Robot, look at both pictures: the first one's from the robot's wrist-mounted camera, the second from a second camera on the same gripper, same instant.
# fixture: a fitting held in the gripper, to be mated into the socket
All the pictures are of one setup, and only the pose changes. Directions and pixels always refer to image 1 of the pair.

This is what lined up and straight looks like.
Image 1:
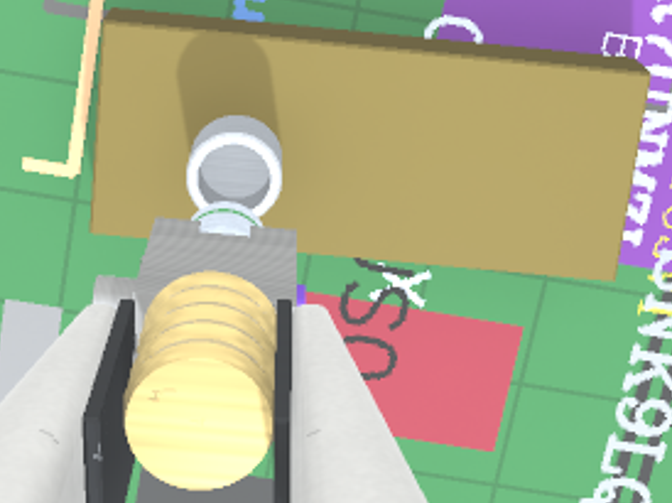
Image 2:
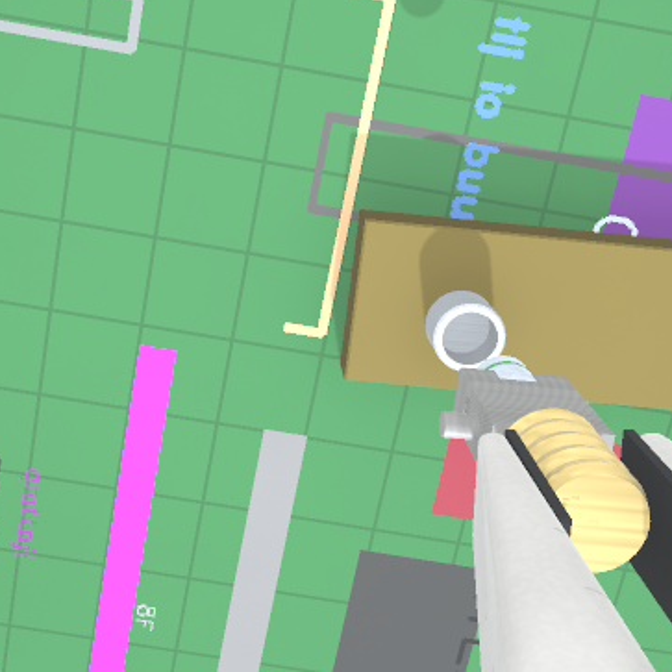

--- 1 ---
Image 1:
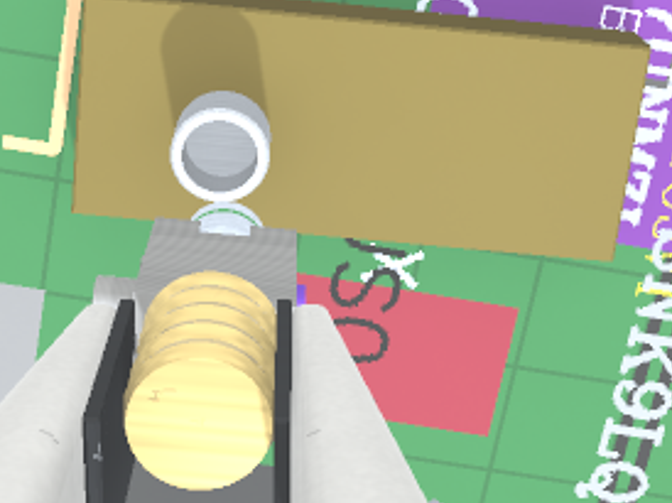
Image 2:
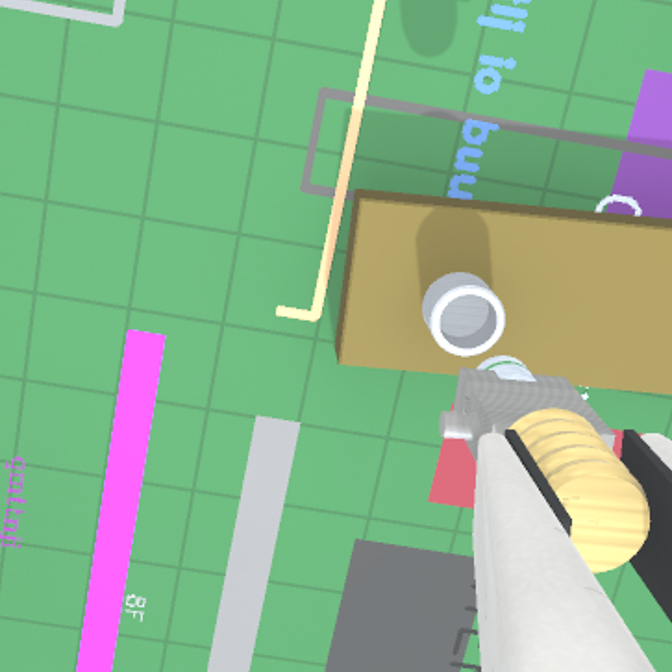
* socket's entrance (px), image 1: x=219, y=156
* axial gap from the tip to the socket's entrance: 14.4 mm
